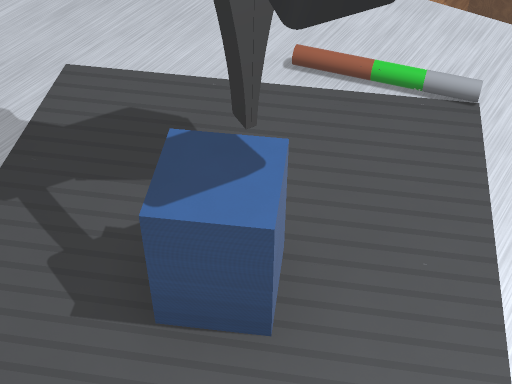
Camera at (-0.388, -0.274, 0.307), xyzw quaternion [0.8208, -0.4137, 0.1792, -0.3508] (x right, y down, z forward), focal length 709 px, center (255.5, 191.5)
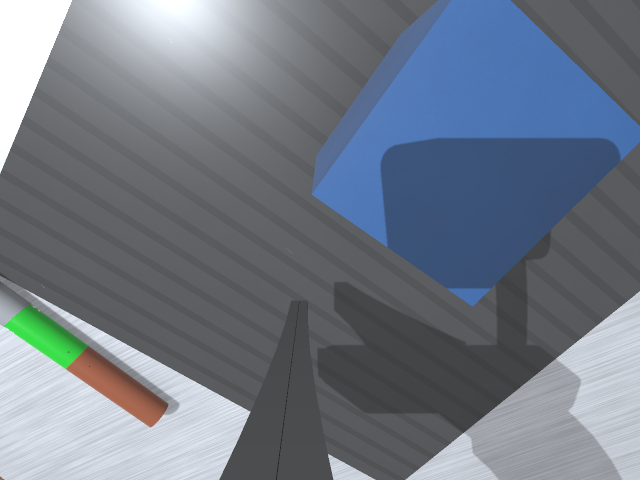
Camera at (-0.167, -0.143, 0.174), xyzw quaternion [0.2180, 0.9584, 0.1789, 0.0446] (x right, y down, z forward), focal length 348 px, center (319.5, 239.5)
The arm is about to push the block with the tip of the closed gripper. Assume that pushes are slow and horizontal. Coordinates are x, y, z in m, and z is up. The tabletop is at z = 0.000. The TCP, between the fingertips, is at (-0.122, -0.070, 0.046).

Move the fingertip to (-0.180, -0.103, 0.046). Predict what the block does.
It slides along with almost no turn.
